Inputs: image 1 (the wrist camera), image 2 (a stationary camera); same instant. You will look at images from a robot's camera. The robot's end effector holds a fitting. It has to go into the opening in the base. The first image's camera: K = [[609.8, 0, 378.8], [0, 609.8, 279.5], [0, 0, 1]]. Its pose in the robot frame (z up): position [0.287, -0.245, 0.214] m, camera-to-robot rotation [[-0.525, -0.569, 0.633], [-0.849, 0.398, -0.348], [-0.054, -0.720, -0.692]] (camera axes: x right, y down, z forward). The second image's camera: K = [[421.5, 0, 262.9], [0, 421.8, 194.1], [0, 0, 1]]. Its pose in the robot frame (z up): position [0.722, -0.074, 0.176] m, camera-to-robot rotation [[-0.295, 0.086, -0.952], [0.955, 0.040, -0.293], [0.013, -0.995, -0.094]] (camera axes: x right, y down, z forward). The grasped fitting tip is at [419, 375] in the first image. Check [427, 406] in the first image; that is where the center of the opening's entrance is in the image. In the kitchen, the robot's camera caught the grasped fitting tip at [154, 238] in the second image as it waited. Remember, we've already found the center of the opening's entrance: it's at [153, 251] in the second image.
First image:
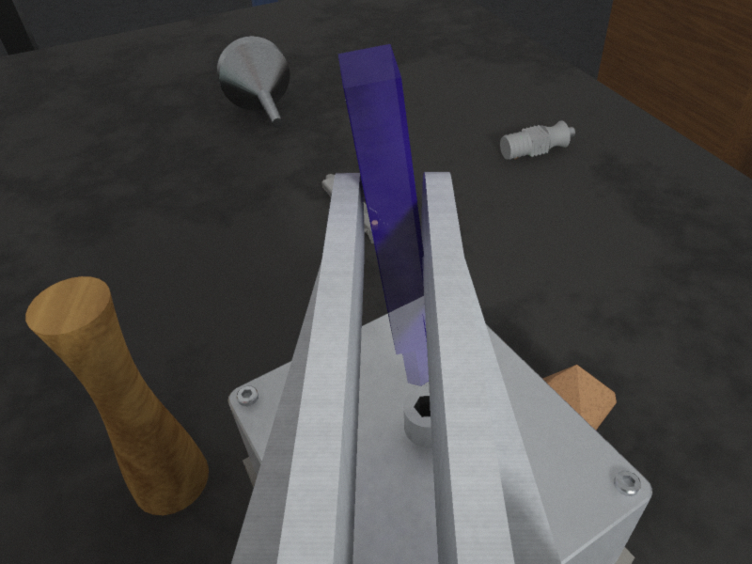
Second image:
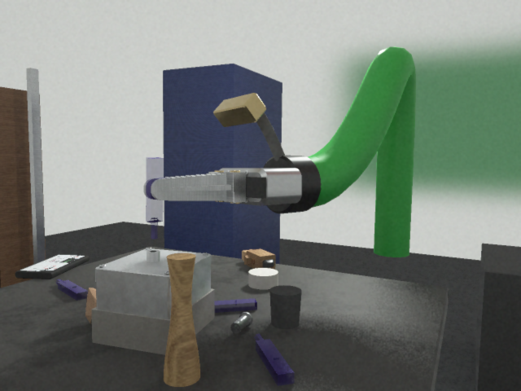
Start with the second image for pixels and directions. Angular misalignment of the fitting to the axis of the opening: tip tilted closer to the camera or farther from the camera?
farther

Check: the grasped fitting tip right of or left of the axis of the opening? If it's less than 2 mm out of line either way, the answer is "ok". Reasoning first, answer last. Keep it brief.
Tip at [154, 238], opening at [153, 251]
Gap along the axis ≈ 13.5 mm
Pushed straight in, it lands at [154, 251]
Its miss has a component of 1.2 px right
Scale that way ≈ 1.05 px/mm
Offset = 1.2 / 1.05 = 1.1 mm
Answer: ok

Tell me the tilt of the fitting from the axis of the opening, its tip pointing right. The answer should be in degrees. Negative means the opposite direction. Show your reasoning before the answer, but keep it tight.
Tip at [154, 238]
50 mm back along its center line: [154, 187]
If it were straight, that would be at [153, 187]
The difference has a component of 1.1 px right
At about 1.07 px/mm, that's 1.1 / 1.07 = 1.0 mm
Its back end leans asin(1.0 / 50) = 1° that way, so its tip points left
Answer: -1

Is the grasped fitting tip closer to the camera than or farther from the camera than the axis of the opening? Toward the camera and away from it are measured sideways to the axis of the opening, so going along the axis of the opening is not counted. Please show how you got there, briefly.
The second image: tip at [154, 238], opening at [153, 251]
The first image: tip at [419, 375], opening at [427, 406]
Let g be the gap along the axis, d the offset away from the second image's camera, and s the offset to the right in the second image
s ≈ 1.2 mm
In the second image it looks 12.7 mm out along the axis: 0.98 g + 0.22 d = 12.7
In the first image it looks -2.2 mm across the axis (right is positive): 0.92 d - 0.39 s = -2.2
Solving: g = 13.4 mm, d = -1.9 mm
Answer: closer
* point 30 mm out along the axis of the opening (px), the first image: [428, 329]
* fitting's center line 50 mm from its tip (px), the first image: [392, 210]
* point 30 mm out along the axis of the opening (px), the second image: [152, 221]
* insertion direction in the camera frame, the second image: [-0.01, 1.00, 0.09]
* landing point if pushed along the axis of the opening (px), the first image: [419, 407]

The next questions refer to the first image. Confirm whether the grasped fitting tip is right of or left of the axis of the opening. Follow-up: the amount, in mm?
left, 2.2 mm
